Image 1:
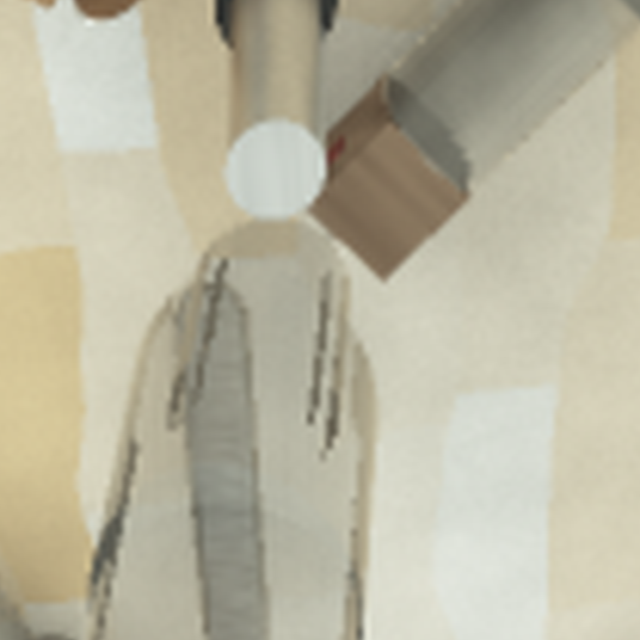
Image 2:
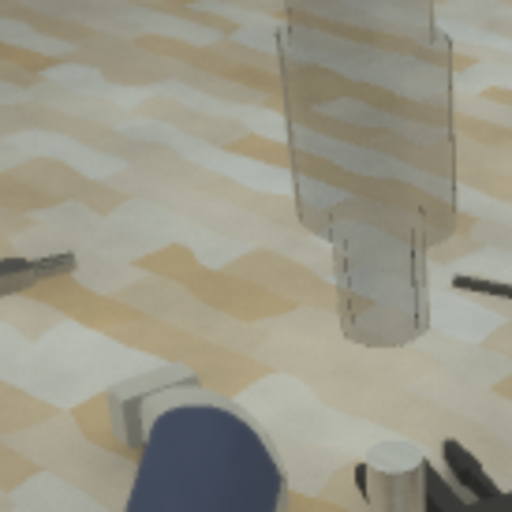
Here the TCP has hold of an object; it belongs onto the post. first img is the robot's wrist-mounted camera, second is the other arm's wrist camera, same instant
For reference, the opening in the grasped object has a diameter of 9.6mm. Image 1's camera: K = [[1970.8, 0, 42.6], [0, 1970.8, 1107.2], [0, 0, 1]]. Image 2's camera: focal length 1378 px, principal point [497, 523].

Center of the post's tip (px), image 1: [275, 170]
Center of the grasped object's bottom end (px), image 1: [270, 293]
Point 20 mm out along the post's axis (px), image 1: [275, 286]
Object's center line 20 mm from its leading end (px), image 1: [251, 433]
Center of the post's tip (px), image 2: [394, 456]
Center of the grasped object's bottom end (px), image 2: [385, 324]
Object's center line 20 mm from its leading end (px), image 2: [375, 198]
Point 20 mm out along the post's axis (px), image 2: [392, 343]
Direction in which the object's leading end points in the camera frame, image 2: [0.01, 0.76, 0.65]
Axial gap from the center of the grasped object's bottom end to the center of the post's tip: 23 mm
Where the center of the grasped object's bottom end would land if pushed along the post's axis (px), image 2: [388, 454]
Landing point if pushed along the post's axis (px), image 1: [271, 159]
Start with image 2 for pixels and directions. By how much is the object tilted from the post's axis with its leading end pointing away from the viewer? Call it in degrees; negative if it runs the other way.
3
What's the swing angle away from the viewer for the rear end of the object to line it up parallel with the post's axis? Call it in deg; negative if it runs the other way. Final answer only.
3
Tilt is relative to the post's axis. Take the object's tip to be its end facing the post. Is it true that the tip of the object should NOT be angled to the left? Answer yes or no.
no
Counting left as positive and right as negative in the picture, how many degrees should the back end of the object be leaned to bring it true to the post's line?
-3°
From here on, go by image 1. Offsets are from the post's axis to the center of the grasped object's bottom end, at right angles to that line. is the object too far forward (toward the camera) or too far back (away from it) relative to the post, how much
too far forward, 1 mm
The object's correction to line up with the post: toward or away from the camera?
Away
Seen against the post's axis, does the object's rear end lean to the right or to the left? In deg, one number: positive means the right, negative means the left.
-4
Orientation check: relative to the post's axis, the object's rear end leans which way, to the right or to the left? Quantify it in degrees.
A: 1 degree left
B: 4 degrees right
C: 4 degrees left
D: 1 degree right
C
